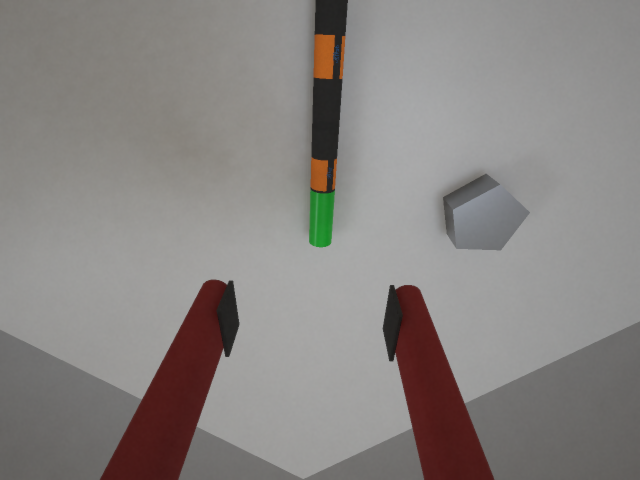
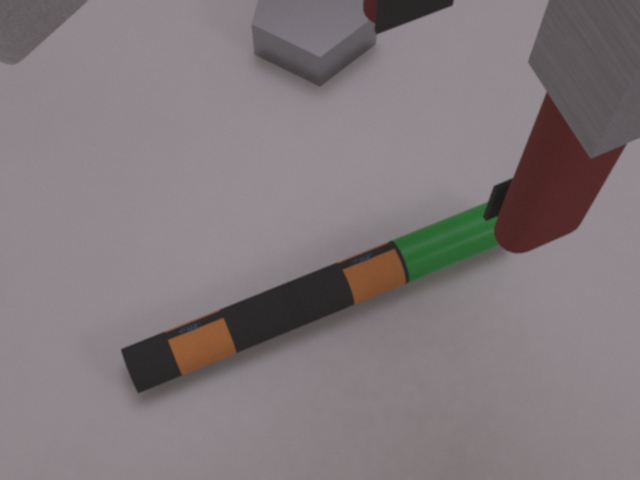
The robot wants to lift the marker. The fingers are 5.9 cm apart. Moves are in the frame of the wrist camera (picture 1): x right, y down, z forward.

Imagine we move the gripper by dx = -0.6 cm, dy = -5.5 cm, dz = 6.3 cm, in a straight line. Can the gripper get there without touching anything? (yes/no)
yes
